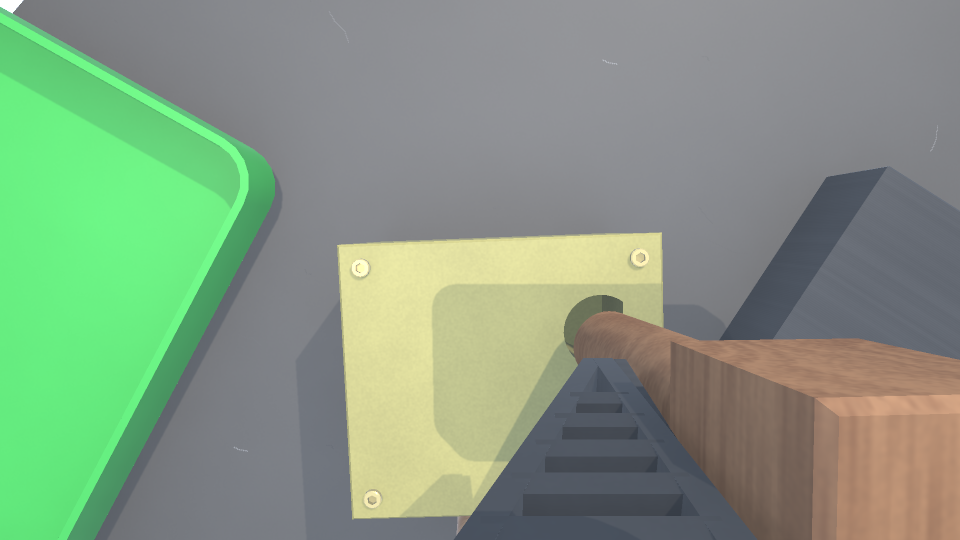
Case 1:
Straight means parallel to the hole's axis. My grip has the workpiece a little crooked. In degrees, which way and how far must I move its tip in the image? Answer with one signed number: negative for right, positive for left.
-5°
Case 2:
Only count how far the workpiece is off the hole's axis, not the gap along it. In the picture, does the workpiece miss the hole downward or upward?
It misses downward in the picture.
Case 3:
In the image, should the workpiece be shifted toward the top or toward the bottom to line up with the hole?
Toward the top
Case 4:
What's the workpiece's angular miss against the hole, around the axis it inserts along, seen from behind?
2 degrees clockwise
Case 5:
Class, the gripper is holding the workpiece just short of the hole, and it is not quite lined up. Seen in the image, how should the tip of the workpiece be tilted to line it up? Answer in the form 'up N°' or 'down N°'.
up 2°
